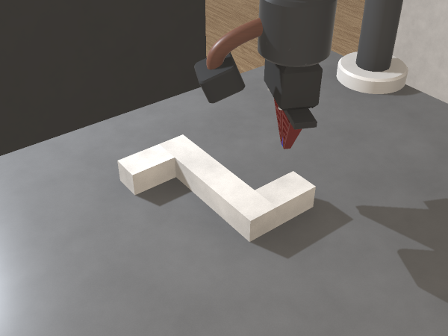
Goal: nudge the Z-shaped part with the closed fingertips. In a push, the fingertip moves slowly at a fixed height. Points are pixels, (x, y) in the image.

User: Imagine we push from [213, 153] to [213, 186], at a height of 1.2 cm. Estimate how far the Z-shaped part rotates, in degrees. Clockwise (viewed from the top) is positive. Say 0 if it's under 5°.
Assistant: -6
